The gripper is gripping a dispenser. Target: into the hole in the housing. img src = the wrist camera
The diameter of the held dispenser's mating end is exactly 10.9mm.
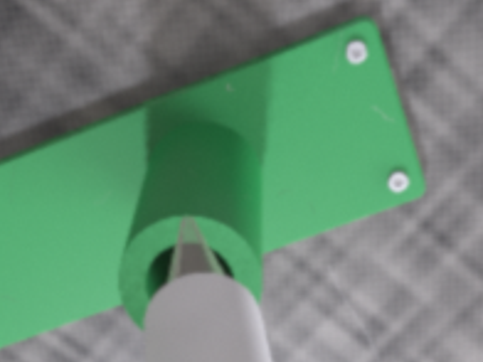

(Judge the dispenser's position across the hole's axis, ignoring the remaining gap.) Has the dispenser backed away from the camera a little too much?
No
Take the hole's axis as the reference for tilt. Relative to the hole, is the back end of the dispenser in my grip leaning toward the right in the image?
Yes
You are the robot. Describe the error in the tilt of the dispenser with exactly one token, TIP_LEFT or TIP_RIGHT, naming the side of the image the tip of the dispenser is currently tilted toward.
TIP_LEFT
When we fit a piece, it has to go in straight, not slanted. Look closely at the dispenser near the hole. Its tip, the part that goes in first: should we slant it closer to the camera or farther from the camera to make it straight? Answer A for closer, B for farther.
B
